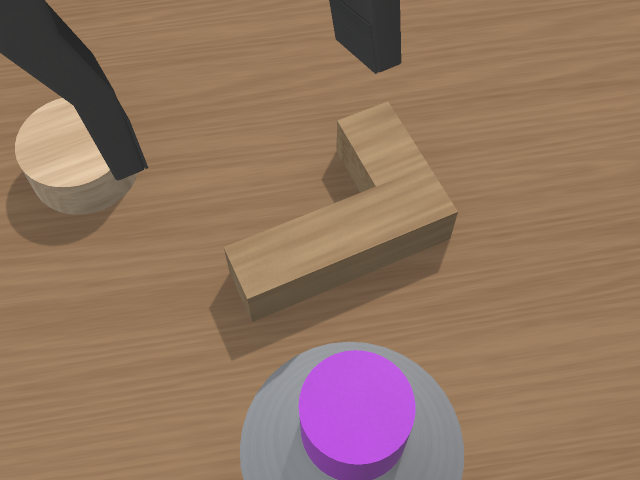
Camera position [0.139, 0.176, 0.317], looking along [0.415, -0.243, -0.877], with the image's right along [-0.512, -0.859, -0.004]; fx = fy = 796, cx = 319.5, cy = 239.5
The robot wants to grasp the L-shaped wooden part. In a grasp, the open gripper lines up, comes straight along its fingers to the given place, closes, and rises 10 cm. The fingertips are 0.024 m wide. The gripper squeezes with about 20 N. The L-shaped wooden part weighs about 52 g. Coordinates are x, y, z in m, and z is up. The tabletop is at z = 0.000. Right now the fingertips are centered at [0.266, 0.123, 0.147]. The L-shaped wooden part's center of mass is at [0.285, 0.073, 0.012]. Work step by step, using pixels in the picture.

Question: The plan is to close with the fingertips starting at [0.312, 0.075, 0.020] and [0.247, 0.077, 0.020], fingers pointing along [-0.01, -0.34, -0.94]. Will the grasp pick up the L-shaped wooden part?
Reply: Open fingertips: [317, 165] and [393, 279]
Their height above the table: 0.020 m
Way in: clear.
The fingers overlap it by 0.009 m from their tips.
Width at the pads: 0.027 m
Once gripped, the pads press on it head-on.
Weight: about 52 g
Center of mass: [353, 217]
The pads can hold that.
Answer: Yes
